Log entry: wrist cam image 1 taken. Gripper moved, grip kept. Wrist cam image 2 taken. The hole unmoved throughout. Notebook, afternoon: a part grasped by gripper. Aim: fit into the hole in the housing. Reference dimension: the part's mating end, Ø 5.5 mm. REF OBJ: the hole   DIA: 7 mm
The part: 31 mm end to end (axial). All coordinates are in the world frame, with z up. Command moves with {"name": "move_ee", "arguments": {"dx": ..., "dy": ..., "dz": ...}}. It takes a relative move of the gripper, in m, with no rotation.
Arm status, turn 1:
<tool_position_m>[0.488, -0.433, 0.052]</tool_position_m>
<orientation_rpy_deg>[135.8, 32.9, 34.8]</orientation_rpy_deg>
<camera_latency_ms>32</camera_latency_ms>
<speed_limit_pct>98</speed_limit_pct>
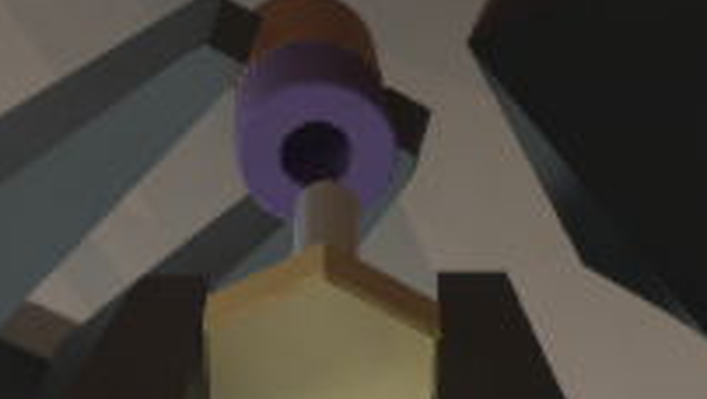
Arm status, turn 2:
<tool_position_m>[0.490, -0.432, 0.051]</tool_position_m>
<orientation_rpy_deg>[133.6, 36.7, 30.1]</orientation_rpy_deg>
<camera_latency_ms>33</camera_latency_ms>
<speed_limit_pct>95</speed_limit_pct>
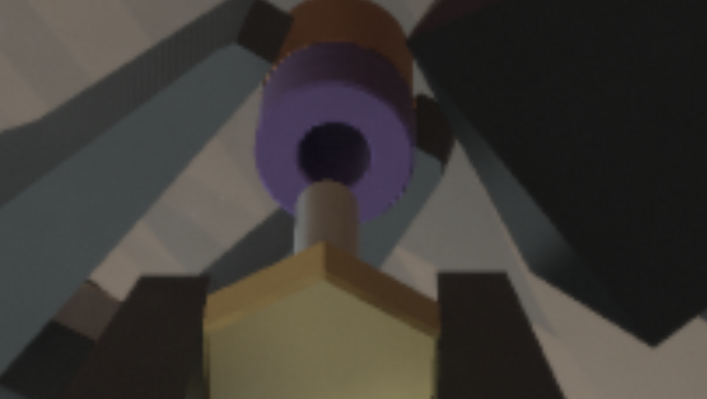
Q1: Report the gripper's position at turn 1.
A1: [0.488, -0.433, 0.052]
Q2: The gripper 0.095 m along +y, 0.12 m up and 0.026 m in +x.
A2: {"name": "move_ee", "arguments": {"dx": 0.026, "dy": 0.095, "dz": 0.120}}
